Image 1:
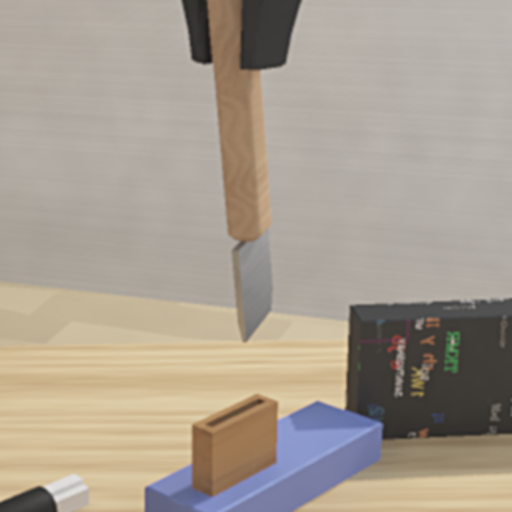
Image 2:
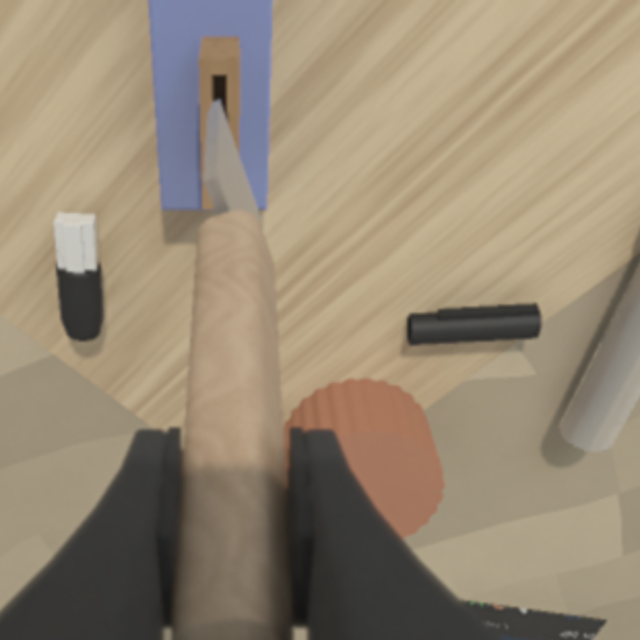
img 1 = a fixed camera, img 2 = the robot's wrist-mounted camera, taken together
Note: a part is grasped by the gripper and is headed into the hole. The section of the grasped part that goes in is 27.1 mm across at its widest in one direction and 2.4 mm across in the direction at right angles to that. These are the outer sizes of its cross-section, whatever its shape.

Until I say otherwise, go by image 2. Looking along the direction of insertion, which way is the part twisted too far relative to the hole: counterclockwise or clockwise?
counterclockwise
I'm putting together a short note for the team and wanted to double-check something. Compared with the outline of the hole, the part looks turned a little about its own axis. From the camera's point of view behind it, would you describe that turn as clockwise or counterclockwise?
Counterclockwise
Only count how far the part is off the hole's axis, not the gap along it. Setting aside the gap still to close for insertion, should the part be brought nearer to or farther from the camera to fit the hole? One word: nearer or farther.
farther
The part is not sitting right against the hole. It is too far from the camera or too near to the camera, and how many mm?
Too near to the camera, by 6.0 mm.
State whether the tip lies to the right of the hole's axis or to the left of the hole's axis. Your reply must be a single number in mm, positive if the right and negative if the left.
3.8
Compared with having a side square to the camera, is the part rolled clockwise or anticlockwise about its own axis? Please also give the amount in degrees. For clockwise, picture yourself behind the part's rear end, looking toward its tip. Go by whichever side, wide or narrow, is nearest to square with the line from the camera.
19° anticlockwise
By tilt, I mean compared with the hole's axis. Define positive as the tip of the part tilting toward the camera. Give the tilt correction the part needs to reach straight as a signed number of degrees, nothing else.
-7
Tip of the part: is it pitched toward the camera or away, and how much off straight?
Toward, 7°
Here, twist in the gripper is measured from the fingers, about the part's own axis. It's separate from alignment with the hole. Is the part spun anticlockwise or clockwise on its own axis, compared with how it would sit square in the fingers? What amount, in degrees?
19° anticlockwise
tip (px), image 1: [257, 326]
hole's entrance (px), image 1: [235, 412]
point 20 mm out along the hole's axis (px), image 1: [236, 358]
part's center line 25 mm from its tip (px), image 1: [252, 258]
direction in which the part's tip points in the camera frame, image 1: [0.12, 0.91, 0.41]
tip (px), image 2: [237, 158]
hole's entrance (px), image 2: [220, 139]
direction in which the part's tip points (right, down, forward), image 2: [0.00, -0.75, 0.66]
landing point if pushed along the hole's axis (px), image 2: [236, 113]
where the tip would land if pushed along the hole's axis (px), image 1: [255, 410]
